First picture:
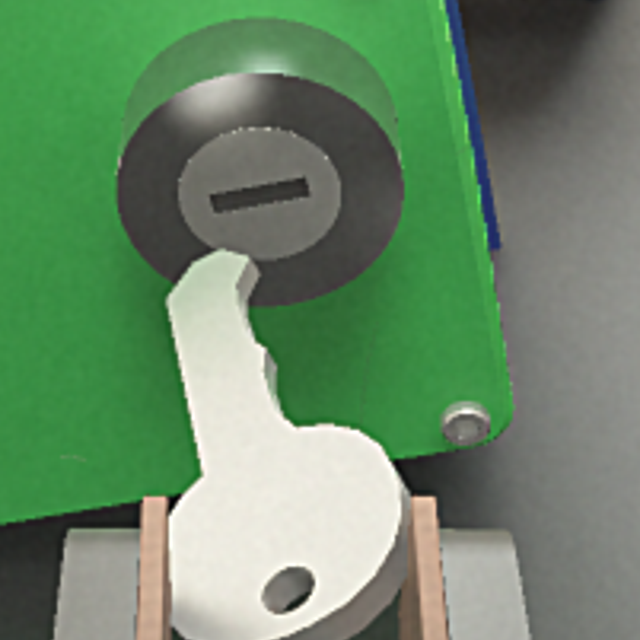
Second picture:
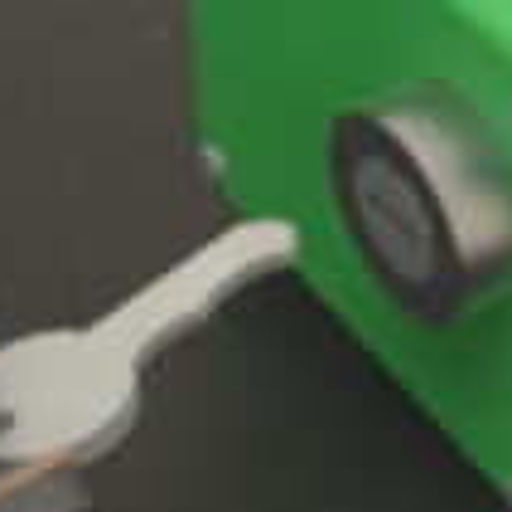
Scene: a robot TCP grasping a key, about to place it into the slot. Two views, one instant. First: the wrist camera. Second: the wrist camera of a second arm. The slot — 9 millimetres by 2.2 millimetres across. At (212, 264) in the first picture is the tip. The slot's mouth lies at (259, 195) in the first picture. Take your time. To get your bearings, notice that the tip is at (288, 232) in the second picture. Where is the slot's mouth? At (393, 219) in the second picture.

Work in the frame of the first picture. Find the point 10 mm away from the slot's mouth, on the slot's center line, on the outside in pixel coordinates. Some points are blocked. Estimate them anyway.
(259, 260)

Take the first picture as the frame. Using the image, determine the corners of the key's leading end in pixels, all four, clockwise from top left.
(193, 262), (220, 249), (231, 265), (204, 279)

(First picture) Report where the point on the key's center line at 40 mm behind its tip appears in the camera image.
(296, 597)

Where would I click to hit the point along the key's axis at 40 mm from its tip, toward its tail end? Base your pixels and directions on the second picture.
(5, 432)

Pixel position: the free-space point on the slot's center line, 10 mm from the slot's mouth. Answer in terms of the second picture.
(319, 257)

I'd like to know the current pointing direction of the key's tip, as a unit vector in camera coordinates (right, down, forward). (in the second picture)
[0.75, -0.45, 0.48]

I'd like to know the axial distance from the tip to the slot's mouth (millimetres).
11.7 mm

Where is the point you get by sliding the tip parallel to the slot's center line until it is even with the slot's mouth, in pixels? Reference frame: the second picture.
(374, 189)

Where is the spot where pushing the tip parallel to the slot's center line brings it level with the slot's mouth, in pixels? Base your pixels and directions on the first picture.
(215, 187)

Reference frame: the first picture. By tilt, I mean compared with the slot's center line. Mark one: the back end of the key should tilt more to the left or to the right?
left

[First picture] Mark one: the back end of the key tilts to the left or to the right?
right

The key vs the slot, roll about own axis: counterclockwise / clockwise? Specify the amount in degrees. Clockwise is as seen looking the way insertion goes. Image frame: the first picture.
Counterclockwise, 12.9°

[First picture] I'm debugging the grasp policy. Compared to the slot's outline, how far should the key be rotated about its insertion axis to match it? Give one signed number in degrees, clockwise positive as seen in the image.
12.9°

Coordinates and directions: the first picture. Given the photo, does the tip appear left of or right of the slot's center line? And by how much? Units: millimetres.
Left, 4.0 mm

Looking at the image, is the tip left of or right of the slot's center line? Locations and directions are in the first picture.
Left

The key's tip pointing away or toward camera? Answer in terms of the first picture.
away

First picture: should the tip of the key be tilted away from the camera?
no

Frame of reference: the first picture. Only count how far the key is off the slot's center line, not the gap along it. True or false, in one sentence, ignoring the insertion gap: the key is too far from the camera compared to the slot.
False, it is not too far from the camera.

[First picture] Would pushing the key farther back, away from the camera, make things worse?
No
